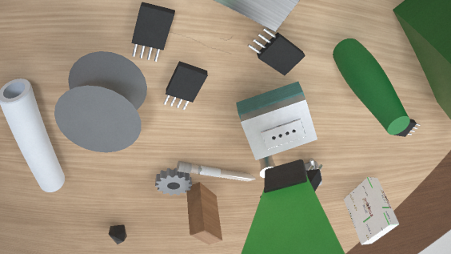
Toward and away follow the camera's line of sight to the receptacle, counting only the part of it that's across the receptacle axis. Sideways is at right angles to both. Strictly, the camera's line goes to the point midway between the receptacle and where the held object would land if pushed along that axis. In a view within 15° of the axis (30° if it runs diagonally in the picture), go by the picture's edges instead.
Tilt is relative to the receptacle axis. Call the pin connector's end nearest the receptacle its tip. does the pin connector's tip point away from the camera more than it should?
yes
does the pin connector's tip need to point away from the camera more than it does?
no
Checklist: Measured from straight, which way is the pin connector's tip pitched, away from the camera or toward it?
The tip is pitched 13° away from the camera.
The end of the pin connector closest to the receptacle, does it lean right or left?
It leans right.
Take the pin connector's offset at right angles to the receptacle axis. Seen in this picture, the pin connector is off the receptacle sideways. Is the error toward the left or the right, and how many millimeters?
Toward the right, 7.1 mm
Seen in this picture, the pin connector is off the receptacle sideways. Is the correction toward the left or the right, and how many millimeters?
Toward the left, 7.1 mm
